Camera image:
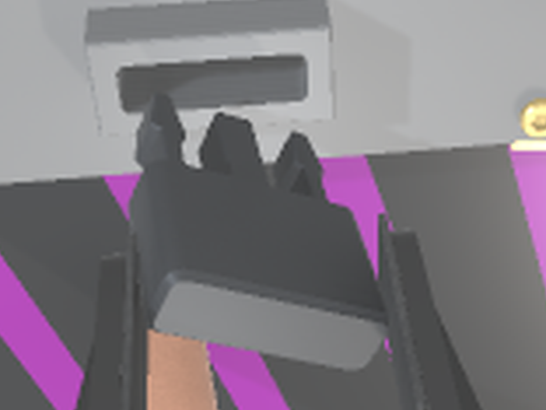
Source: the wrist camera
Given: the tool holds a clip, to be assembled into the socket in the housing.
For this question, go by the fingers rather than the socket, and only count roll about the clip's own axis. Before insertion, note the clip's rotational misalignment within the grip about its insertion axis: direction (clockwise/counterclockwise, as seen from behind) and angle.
Clockwise, 27.7°

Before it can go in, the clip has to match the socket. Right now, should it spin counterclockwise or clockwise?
counterclockwise

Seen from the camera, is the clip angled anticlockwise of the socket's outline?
No

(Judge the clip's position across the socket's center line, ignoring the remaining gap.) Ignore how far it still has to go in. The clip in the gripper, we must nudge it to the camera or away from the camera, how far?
To the camera, 3.9 mm.

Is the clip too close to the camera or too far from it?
Too far

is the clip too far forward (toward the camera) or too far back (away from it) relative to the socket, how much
too far back, 3.9 mm

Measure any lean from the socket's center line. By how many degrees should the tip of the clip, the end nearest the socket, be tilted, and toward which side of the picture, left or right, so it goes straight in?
6.6° to the right

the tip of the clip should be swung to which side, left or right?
right

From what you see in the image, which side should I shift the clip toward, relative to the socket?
The left

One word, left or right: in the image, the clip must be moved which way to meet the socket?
left
